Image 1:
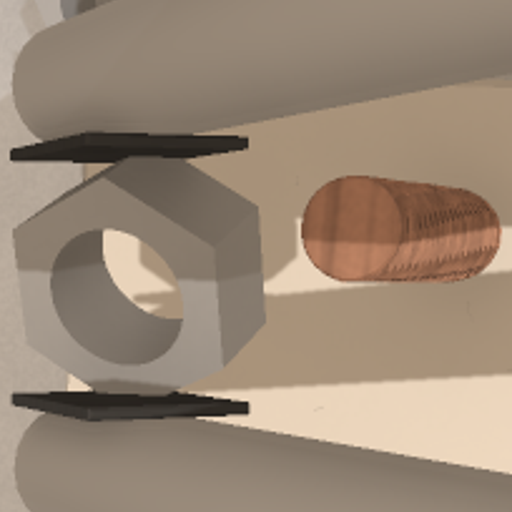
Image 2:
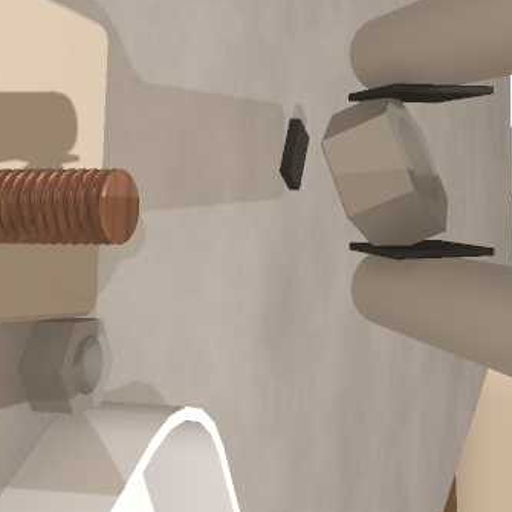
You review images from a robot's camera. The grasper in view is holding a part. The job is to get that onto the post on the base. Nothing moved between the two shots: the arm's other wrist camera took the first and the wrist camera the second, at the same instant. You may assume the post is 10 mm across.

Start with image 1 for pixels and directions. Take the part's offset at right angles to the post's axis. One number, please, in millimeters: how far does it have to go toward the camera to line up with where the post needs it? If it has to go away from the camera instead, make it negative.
+2.6 mm
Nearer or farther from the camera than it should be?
farther
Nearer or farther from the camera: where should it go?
nearer
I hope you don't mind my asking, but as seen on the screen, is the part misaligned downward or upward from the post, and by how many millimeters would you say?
Downward, 2.7 mm
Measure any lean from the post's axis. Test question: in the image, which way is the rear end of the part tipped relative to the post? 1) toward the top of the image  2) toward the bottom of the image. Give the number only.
2
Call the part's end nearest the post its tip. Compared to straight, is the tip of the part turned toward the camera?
No
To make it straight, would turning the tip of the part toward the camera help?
Yes
